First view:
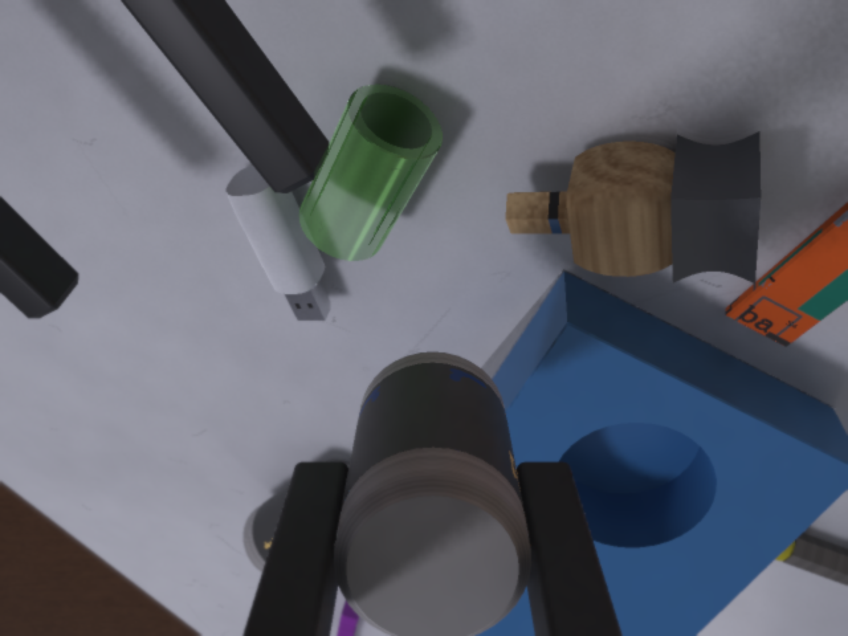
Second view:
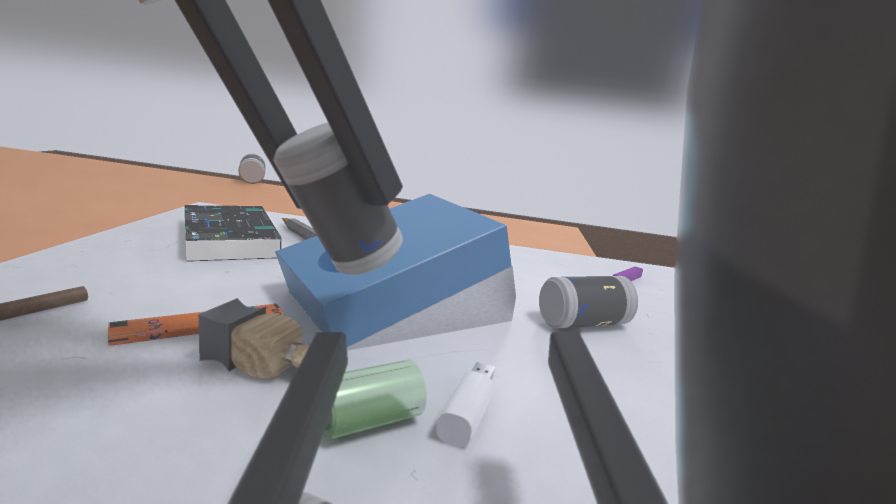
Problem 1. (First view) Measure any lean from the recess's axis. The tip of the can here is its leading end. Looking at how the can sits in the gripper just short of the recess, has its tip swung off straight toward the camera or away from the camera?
Its tip has swung 10° away from the camera.
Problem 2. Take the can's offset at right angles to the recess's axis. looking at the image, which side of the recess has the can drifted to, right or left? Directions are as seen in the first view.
left
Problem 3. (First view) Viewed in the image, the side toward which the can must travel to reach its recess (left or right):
Right
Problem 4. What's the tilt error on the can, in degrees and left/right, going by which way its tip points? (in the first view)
7° left
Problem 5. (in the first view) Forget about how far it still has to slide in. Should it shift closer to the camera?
No
